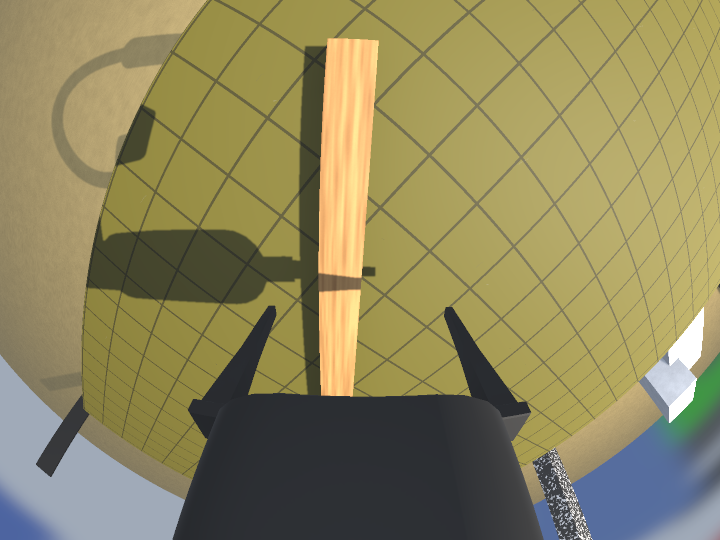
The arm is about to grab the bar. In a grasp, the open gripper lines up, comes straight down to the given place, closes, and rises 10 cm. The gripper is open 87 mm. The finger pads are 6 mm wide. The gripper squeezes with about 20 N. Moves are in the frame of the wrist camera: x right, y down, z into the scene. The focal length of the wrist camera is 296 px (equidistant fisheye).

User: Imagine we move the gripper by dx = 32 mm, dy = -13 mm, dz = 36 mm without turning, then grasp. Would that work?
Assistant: No.

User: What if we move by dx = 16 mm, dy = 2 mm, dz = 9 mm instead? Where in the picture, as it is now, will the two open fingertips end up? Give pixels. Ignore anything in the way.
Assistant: [309, 312] and [467, 312]

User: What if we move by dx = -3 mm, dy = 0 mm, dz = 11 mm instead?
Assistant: [275, 307] and [433, 308]

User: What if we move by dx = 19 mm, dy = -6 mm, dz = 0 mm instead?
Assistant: [312, 298] and [479, 298]

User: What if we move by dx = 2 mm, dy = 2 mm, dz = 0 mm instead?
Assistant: [279, 313] and [448, 314]

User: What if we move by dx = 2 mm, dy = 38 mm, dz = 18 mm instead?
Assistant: [289, 369] and [436, 369]

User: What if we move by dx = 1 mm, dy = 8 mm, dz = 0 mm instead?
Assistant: [277, 324] and [445, 325]

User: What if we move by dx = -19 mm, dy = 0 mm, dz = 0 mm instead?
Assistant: [241, 308] and [408, 311]
